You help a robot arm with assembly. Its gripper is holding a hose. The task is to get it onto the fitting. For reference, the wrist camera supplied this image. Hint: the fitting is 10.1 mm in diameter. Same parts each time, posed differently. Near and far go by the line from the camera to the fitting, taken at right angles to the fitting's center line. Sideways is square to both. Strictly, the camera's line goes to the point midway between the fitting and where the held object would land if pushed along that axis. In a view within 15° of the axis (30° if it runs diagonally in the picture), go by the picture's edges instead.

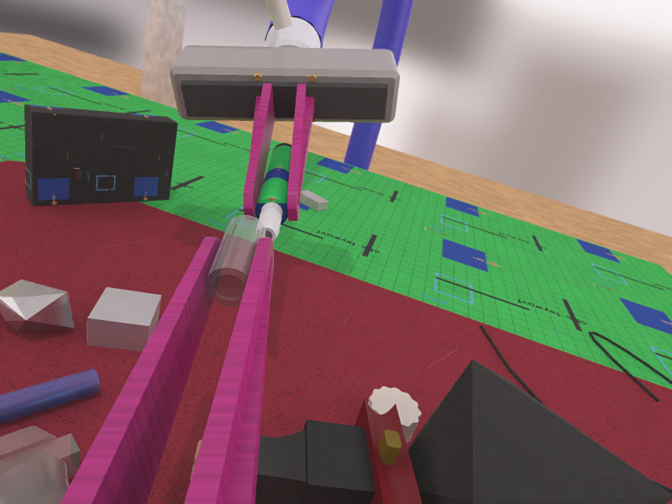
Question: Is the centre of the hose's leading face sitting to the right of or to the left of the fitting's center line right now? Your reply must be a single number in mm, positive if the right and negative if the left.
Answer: -8.3
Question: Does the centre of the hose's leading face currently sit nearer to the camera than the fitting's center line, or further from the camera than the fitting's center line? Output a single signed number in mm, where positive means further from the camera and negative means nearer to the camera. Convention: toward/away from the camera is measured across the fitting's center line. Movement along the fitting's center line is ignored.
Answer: -2.0
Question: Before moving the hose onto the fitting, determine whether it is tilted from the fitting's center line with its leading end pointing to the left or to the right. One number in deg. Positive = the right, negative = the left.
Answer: 0
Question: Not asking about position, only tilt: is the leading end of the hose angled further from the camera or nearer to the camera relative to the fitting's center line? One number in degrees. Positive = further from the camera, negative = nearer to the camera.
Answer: 0
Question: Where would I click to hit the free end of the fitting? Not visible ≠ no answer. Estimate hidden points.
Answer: [266, 235]
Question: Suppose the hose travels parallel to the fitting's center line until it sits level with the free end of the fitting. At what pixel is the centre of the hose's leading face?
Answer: [248, 226]

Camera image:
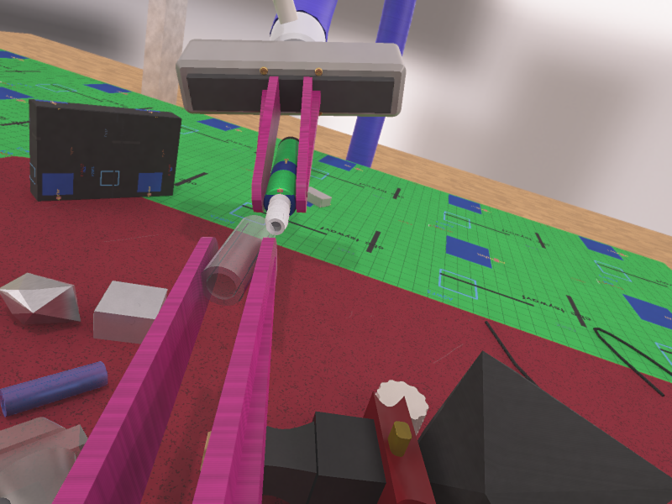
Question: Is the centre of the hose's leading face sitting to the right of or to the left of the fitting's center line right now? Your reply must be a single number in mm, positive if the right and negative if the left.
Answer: -6.9
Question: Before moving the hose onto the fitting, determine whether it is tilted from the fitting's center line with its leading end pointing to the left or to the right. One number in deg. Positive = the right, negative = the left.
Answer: 10
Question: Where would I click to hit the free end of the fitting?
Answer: [275, 226]
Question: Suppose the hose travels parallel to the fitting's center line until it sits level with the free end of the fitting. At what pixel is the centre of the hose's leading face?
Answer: [258, 225]

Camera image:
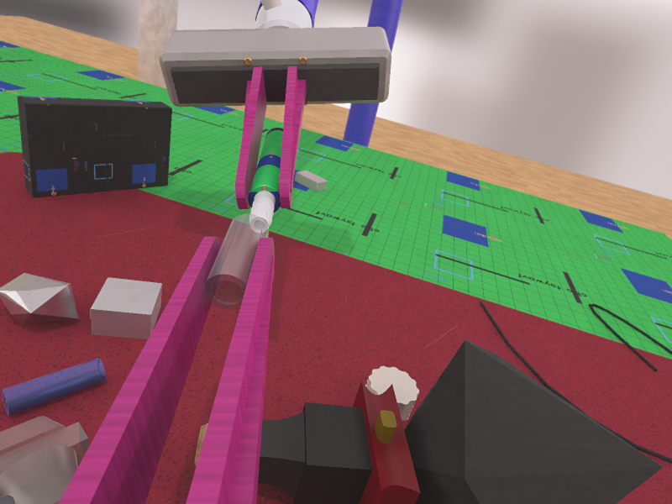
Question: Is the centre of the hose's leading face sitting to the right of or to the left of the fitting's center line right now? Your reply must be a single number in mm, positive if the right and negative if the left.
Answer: -3.4
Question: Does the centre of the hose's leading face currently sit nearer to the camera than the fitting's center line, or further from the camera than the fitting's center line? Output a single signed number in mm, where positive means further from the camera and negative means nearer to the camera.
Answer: -2.2
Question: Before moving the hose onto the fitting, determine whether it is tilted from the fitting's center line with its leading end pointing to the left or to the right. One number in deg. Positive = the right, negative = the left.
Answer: 3
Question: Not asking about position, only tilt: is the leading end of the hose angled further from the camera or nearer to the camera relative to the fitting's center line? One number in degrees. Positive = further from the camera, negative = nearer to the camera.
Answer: -2
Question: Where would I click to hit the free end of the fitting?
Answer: [259, 225]
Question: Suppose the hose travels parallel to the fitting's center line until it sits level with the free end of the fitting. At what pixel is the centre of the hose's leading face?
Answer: [252, 218]

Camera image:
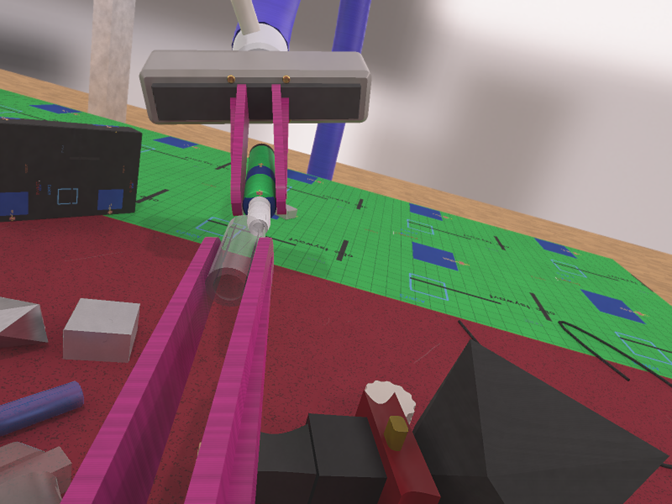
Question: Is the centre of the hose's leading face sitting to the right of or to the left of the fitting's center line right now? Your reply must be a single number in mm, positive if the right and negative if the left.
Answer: -4.7
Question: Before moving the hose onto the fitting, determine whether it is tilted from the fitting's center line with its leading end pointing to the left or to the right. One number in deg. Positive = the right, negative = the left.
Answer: 6
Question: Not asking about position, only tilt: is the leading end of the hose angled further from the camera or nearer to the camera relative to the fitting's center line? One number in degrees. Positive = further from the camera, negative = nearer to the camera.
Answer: -3
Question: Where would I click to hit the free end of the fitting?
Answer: [258, 227]
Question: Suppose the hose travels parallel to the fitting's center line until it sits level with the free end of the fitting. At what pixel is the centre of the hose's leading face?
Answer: [246, 228]

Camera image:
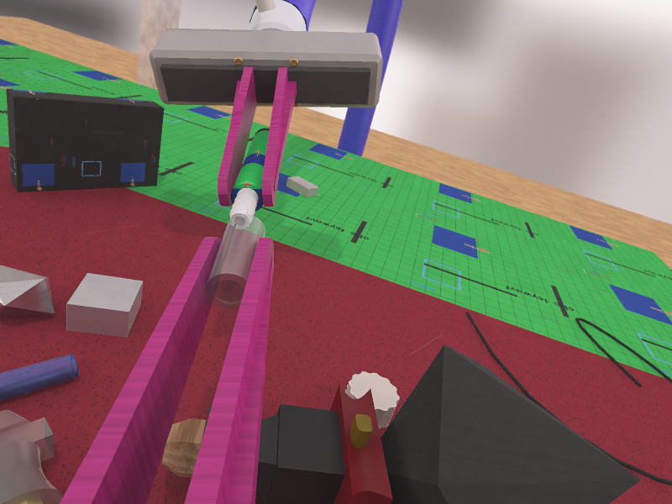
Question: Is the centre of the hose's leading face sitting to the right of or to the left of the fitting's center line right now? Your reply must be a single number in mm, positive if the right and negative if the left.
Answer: 3.6
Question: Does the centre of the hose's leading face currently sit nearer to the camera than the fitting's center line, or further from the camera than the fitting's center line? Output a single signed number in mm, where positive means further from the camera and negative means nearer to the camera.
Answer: -1.5
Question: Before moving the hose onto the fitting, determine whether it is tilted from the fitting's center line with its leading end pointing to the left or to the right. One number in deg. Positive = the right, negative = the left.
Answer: -1
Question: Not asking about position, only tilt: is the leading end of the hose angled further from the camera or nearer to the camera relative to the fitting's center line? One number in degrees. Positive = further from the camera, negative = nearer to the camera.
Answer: -2
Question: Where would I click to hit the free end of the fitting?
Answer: [239, 221]
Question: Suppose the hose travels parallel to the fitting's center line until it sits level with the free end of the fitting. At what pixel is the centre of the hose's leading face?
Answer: [248, 221]

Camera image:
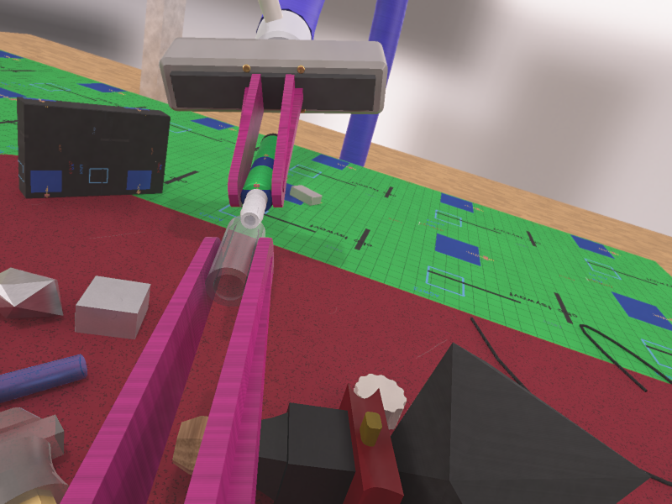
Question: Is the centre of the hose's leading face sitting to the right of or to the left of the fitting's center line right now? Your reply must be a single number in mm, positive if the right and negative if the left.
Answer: 0.0
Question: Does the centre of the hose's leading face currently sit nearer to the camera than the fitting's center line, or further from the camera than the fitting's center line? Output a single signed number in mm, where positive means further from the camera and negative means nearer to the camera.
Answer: 0.0
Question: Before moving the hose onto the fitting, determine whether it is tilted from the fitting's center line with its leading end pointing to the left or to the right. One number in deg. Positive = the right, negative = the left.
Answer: 0
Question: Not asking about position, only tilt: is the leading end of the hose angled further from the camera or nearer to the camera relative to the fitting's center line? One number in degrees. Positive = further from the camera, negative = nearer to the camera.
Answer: 0
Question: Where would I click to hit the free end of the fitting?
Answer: [250, 220]
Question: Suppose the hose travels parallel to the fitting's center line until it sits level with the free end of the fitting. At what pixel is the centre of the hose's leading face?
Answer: [250, 220]

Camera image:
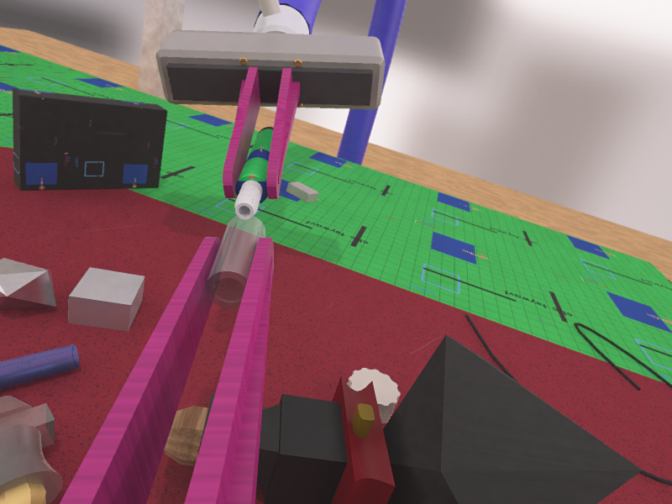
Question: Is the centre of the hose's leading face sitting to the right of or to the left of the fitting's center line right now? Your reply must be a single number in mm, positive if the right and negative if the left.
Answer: 3.3
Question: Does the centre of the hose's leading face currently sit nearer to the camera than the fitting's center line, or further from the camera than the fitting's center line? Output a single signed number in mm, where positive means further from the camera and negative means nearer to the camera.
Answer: 2.1
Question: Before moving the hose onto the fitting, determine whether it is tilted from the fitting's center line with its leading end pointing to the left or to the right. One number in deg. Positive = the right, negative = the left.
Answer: -1
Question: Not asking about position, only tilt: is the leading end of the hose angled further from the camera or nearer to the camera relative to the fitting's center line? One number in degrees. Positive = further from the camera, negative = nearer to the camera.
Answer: -2
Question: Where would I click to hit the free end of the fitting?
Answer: [244, 211]
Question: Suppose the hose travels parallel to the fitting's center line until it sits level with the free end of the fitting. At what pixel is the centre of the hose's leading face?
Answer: [250, 218]

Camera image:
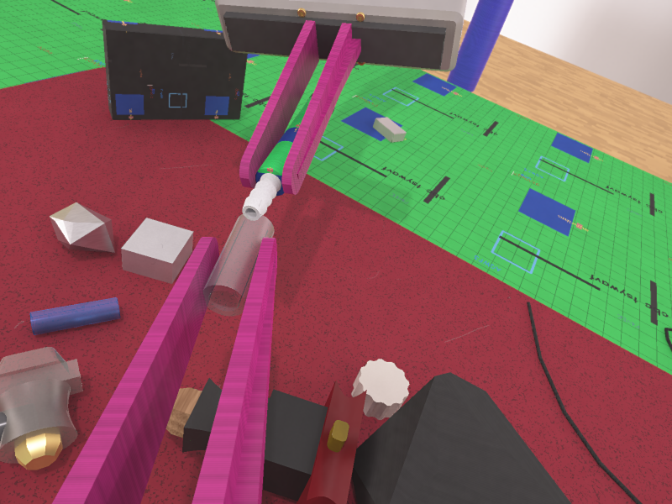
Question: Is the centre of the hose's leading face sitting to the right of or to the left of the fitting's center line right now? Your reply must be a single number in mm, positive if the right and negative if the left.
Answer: 4.5
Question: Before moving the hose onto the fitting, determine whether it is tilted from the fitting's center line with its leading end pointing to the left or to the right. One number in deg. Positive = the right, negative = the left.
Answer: -6
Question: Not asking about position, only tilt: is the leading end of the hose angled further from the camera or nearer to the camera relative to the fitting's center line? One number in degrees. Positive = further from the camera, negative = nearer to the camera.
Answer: 4
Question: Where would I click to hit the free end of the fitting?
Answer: [251, 213]
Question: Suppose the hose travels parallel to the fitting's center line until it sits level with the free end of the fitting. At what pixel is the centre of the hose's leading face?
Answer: [262, 215]
